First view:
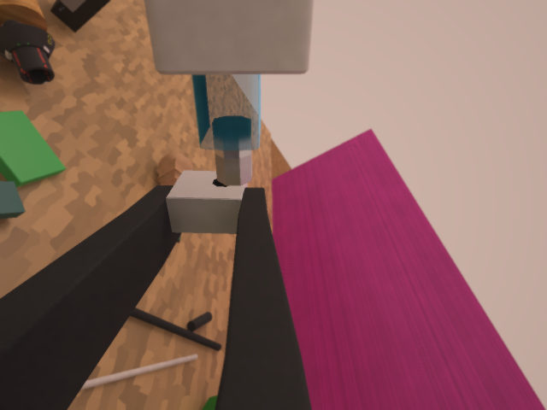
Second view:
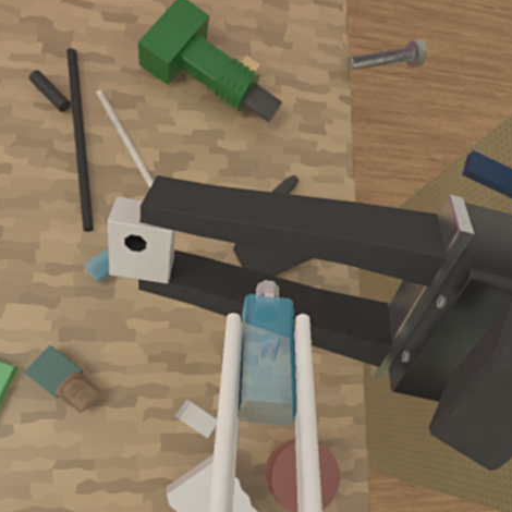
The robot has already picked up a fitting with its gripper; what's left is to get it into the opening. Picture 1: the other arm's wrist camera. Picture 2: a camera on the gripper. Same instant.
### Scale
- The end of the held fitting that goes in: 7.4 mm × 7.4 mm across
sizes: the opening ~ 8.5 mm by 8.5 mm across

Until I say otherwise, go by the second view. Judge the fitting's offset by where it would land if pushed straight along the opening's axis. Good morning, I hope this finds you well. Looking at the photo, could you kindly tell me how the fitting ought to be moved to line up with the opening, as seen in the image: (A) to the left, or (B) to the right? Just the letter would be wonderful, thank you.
A
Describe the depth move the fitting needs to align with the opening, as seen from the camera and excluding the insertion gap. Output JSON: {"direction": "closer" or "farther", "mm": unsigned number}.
{"direction": "farther", "mm": 13}
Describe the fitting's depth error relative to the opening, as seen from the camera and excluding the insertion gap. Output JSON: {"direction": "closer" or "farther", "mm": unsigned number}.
{"direction": "closer", "mm": 13}
